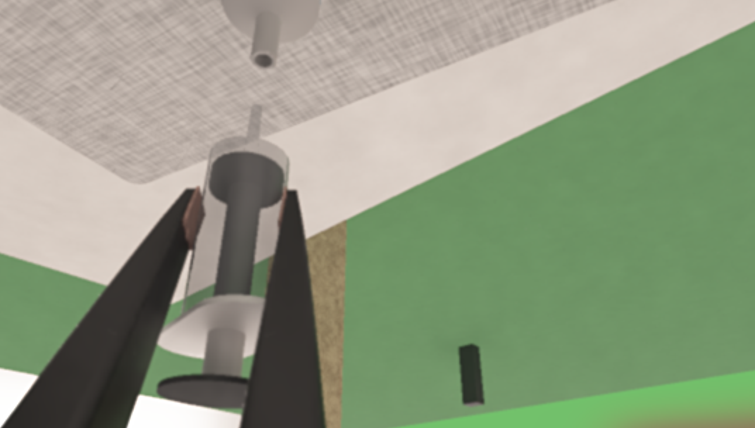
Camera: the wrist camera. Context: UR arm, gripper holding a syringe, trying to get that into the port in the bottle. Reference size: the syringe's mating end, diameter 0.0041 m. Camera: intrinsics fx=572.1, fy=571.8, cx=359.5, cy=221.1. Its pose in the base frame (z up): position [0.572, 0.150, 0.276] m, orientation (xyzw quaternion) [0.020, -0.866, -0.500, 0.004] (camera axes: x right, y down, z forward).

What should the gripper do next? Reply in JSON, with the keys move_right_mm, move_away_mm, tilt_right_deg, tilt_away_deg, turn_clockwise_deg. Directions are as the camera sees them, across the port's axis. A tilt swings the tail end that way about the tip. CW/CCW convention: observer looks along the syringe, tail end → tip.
{"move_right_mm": 0.1, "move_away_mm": 0.3, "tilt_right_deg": 0, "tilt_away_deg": 0, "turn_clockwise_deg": 0}
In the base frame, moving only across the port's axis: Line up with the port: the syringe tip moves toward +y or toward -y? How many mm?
0 mm
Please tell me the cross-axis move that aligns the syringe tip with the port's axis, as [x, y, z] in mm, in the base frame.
[0.0, 0.4, 0.0]
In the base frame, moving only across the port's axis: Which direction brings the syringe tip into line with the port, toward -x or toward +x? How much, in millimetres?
0 mm
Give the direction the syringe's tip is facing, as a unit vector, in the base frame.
[0.00, 0.00, -1.00]
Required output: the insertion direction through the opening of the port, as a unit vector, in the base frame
[0.00, 0.00, -1.00]
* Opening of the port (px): (263, 60)
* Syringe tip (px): (257, 107)
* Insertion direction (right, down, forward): [0.01, -0.87, 0.50]
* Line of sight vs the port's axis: 45.2 degrees
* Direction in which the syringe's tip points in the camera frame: [0.01, -0.87, 0.50]
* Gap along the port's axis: 20 mm
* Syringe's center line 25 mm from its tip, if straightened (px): (248, 174)
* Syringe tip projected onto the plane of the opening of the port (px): (263, 59)
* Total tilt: 0.0 degrees
